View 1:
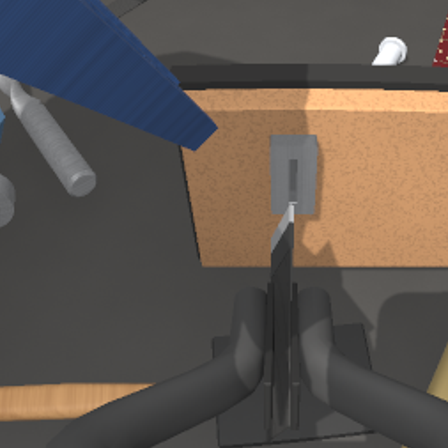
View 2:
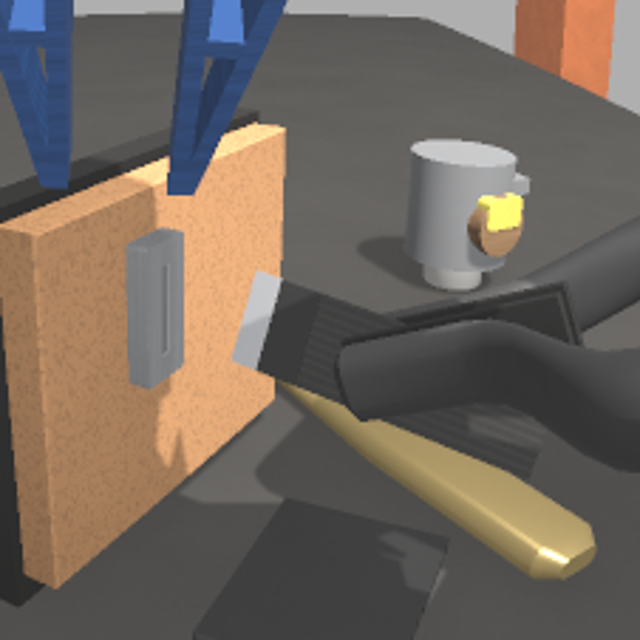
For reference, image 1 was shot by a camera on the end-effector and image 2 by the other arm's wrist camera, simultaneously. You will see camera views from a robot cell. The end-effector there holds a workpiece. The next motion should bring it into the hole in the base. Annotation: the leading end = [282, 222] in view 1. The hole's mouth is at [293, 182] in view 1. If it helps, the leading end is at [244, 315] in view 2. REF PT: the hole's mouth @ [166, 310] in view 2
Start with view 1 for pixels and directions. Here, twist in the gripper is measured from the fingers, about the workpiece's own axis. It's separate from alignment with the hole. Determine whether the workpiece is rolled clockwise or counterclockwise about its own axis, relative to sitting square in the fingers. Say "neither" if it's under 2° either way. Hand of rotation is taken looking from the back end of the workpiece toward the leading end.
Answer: Clockwise
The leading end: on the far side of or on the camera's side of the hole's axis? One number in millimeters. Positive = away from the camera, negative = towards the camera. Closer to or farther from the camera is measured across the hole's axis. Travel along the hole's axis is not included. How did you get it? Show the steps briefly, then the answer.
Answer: View 1: leading end at [282, 222], hole at [293, 182]
View 2: leading end at [244, 315], hole at [166, 310]
Let g be the gap along the axis, d the offset away from view 1's camera, and s the offset to the right in view 1
s ≈ -2.5 mm
In view 1 it looks 8.1 mm out along the axis: 0.73 g + 0.68 d + 0.01 s = 8.1
In view 2 it looks -1.9 mm across the axis (down is positive): 0.89 d - 0.46 s = -1.9
Solving: g = 14.3 mm, d = -3.4 mm
Final answer: -3.4
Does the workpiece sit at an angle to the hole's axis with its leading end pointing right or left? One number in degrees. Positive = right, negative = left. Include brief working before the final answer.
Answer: Leading end at [282, 222]
30 mm back along its center line: [279, 360]
If it were straight, that would be at [281, 352]
The difference has a component of 1.7 px left
At about 5.54 px/mm, that's 1.7 / 5.54 = 0.3 mm
Its back end leans asin(0.3 / 30) = 1° that way, so its leading end points right
Final answer: +1
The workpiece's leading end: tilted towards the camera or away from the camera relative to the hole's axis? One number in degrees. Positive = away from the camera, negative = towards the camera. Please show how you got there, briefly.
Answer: Leading end at [282, 222]
30 mm back along its center line: [279, 360]
If it were straight, that would be at [281, 352]
The difference has a component of 8.9 px away from the camera
At about 2.53 px/mm, that's 8.9 / 2.53 = 3.5 mm
Its back end leans asin(3.5 / 30) = 7° that way, so its leading end points towards the camera
Final answer: -7
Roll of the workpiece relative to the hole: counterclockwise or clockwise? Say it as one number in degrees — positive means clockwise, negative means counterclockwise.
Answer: +17
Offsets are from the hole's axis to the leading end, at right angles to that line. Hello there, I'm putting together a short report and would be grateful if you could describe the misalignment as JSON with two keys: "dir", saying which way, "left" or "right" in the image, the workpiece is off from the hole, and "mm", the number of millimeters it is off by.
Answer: {"dir": "left", "mm": 2.5}
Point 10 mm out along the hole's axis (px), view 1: [293, 216]
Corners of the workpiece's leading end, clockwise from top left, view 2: [256, 270], [258, 270], [233, 360], [230, 360]
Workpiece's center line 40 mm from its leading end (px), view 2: [517, 420]
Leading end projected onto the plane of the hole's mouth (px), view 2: [157, 294]
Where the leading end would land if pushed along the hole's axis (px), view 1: [282, 171]
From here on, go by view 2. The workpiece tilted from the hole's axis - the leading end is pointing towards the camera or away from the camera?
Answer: Towards
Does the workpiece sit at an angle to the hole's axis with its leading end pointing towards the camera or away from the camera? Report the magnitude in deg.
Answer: Towards, 3°
